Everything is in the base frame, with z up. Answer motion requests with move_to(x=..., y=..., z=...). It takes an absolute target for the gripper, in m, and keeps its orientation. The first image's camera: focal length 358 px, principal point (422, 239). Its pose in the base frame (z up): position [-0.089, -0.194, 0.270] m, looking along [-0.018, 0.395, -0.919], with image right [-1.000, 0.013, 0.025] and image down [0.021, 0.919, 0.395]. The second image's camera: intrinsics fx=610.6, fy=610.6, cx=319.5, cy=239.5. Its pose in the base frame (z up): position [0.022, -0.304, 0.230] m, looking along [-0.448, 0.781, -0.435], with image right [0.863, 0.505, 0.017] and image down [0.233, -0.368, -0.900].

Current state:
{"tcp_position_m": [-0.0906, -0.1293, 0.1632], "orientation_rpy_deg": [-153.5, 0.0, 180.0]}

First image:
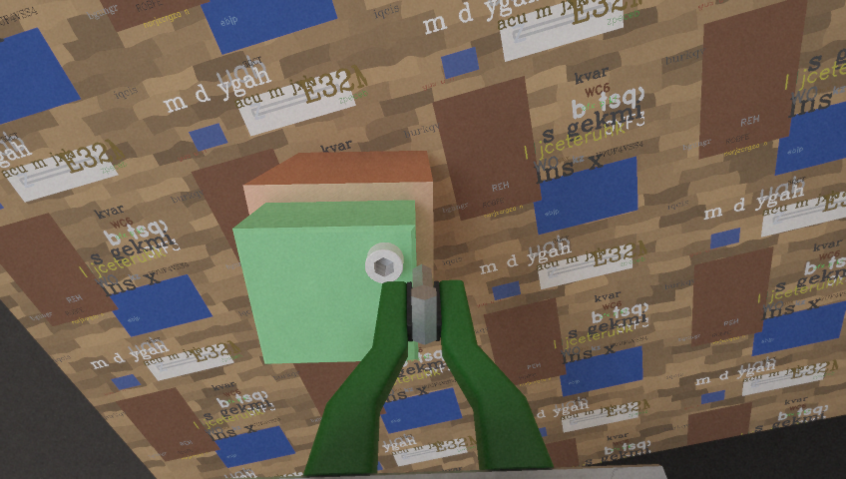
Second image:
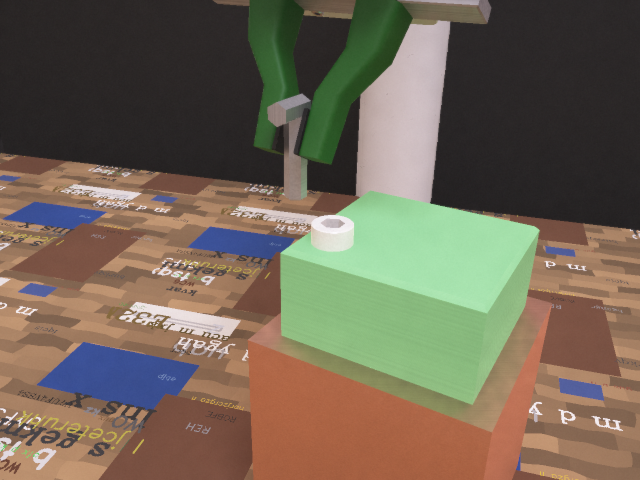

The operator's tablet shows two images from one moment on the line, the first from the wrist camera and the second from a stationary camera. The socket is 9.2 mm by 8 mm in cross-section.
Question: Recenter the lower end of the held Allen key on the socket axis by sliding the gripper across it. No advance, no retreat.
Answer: move_to(x=-0.0752, y=-0.1284, z=0.1632)

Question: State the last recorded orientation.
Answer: [-153.5, 0.0, 180.0]
